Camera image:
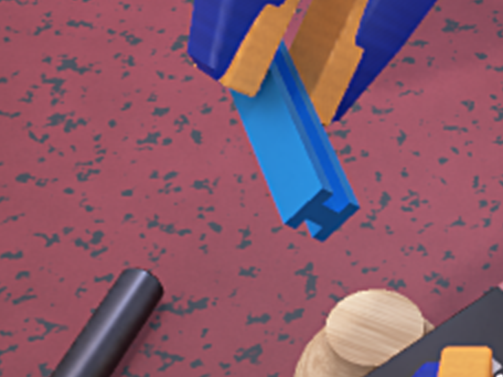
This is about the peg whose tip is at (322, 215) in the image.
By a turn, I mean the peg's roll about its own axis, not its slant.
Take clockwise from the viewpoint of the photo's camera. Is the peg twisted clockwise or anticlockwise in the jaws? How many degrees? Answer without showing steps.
clockwise, 7°
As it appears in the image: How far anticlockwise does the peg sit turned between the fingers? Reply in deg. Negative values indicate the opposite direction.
-7
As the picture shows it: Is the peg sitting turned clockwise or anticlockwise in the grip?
clockwise
